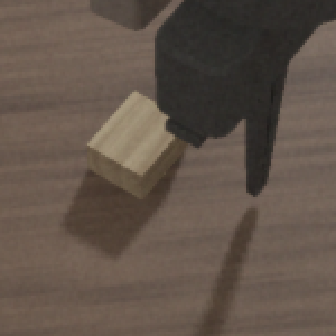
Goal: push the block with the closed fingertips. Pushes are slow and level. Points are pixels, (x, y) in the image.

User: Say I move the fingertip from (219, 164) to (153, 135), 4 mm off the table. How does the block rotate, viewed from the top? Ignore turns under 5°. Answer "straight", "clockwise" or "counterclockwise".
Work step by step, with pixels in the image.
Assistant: In the image, it goes mostly left.
The center of mass is at (138, 144). Projected to the push's height, it's at (138, 151).
The push's line passes above the center of mass.
Pushing left, above the center of mass, turns it counterclockwise.
Answer: counterclockwise
